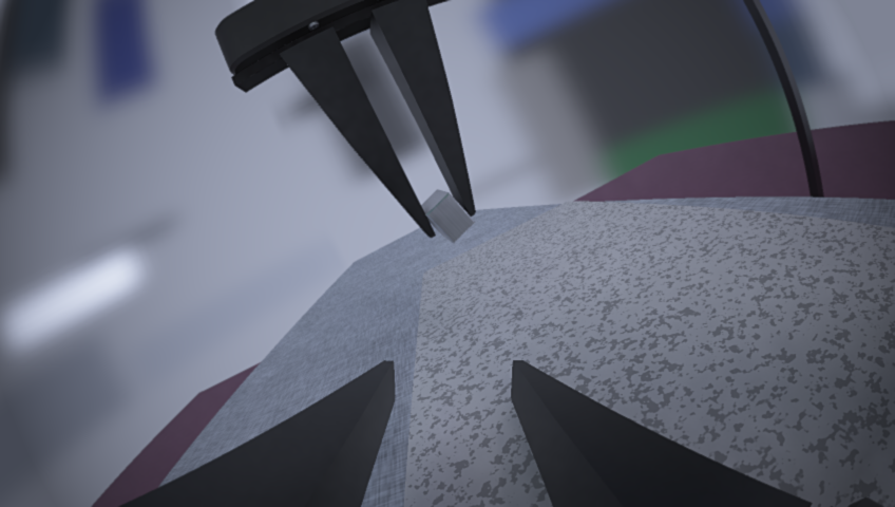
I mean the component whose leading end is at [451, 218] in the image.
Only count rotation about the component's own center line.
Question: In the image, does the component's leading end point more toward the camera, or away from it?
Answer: toward
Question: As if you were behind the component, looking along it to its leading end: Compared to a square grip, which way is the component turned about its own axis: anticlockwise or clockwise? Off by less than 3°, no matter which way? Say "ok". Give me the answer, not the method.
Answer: clockwise
